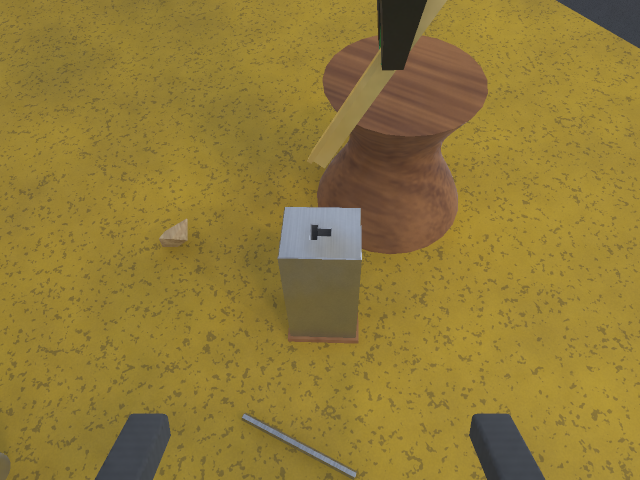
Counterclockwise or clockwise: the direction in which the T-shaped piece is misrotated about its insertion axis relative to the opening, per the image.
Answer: clockwise

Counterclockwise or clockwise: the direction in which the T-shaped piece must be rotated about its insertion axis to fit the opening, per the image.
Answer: counterclockwise

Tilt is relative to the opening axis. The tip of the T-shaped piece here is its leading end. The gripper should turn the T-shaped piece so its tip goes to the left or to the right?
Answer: So the tip goes to the right.

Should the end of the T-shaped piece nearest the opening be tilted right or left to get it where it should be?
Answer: right

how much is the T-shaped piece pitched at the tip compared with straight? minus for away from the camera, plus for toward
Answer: -2°

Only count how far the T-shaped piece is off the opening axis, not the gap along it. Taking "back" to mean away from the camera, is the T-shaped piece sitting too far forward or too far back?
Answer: too far back

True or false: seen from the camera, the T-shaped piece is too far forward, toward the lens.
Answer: False

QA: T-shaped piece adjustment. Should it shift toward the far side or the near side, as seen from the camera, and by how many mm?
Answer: Near side, 16.3 mm
